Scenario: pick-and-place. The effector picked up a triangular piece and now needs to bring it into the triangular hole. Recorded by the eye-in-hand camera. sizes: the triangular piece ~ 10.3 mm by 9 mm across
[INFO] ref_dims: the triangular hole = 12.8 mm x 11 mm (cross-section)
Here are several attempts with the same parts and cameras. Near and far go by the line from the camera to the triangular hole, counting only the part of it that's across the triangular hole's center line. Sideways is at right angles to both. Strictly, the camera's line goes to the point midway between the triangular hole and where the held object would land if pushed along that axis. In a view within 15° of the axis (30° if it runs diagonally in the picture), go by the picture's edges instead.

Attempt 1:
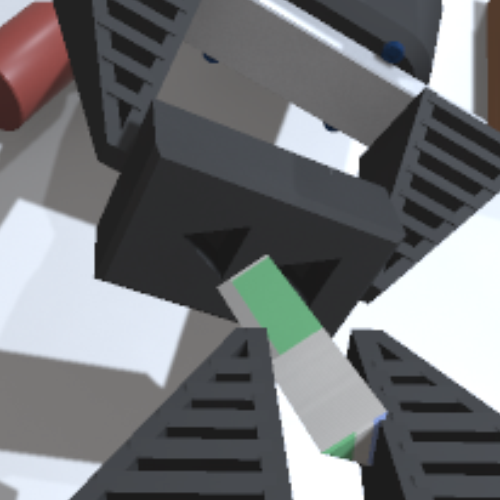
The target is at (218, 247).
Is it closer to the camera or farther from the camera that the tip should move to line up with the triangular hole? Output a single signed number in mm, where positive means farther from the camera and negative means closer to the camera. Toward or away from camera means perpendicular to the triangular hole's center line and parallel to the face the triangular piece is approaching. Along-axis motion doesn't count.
-1.5

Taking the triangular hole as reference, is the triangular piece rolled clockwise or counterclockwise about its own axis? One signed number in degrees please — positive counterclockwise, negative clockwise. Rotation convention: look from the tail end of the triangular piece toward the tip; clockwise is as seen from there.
23

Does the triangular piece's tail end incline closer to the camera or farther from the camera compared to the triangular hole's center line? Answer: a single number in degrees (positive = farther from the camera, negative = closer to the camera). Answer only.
-4

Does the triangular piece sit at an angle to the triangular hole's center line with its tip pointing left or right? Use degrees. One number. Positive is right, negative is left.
-14

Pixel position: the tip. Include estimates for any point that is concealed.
(248, 281)

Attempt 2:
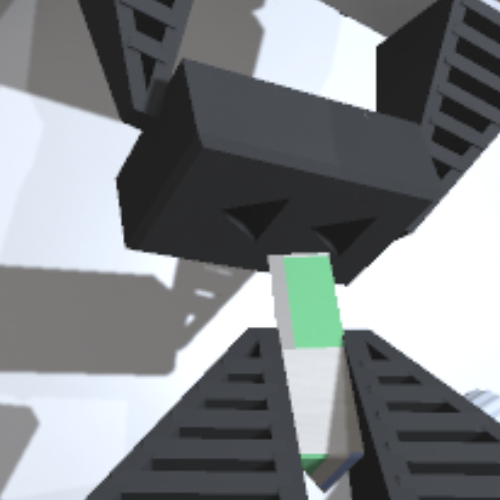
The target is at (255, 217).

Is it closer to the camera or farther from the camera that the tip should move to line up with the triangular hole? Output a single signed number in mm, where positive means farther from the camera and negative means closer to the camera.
-3.3

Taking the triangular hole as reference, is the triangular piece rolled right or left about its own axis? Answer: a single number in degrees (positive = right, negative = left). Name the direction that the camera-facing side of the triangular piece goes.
2

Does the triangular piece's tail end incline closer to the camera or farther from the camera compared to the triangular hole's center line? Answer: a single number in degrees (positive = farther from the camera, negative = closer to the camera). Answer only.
-18

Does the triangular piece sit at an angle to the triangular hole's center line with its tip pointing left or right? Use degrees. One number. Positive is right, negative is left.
4

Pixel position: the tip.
(297, 266)

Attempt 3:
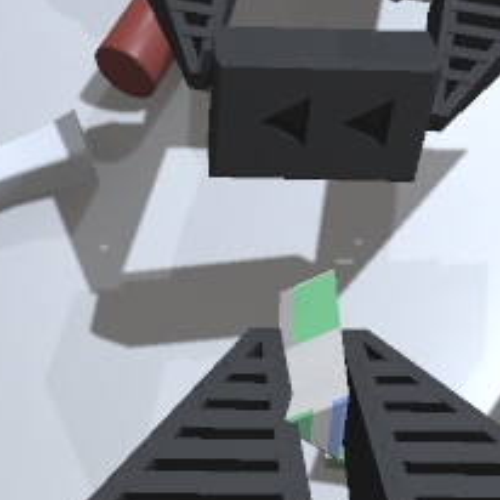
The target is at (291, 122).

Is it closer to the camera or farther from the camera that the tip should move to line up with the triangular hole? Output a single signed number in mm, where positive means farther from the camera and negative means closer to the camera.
0.5

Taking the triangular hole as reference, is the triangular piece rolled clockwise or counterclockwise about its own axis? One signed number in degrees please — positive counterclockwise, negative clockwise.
1

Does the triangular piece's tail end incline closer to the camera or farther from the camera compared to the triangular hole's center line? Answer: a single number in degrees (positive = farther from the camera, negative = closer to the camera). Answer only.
-17

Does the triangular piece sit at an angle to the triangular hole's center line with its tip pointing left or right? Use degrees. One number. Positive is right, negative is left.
2

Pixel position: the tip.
(313, 294)

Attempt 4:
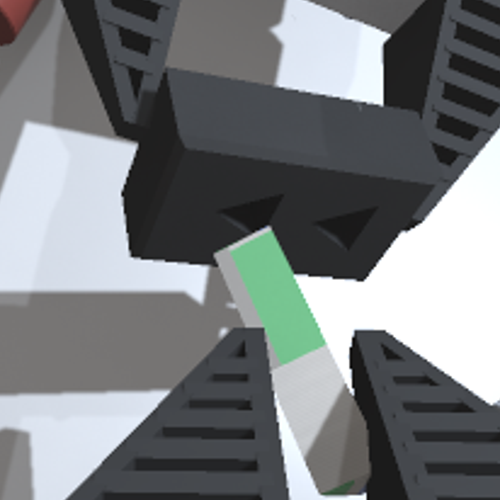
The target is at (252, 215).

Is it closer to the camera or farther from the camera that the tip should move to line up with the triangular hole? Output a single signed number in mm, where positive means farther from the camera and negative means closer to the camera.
4.8

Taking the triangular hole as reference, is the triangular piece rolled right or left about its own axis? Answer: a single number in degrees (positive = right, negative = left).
-9

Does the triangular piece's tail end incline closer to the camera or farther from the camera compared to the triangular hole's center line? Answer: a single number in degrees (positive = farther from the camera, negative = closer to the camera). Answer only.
6

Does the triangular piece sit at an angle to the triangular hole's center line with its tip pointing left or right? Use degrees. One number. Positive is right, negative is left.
-10

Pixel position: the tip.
(245, 246)

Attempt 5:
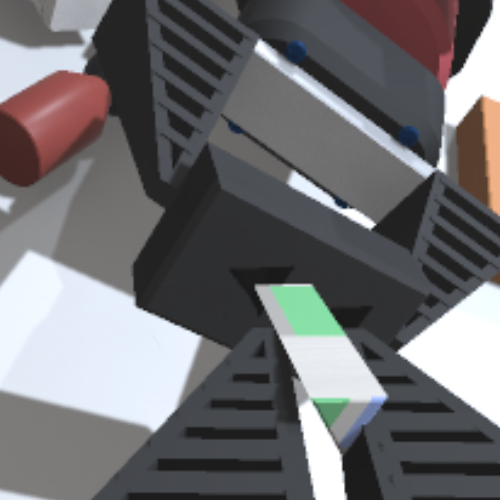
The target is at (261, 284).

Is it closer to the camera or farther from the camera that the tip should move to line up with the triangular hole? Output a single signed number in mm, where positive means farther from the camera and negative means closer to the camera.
1.9

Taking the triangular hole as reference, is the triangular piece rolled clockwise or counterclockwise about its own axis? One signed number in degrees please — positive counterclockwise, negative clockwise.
-2

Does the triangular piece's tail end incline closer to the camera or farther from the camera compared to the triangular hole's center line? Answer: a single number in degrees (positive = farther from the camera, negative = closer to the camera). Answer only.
-10

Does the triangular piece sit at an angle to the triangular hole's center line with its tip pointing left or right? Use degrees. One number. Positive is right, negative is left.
-3

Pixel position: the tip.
(280, 299)

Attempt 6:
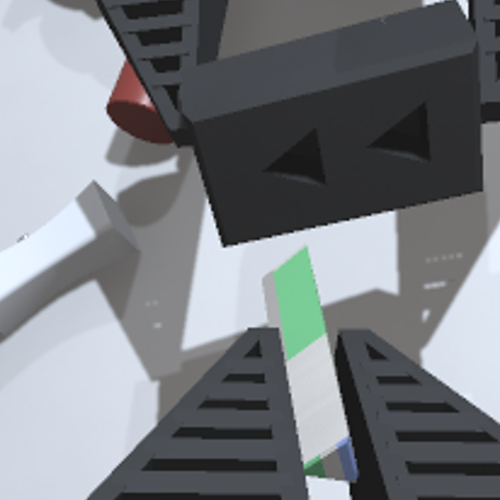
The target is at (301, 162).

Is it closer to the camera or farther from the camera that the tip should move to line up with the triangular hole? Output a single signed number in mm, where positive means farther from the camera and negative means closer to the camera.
-9.4

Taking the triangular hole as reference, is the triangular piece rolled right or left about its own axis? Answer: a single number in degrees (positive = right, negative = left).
-1

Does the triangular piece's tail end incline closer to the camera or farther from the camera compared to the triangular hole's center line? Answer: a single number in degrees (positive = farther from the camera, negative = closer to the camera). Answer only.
-2

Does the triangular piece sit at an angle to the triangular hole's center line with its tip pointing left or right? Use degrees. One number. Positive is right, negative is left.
-2

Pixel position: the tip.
(294, 268)
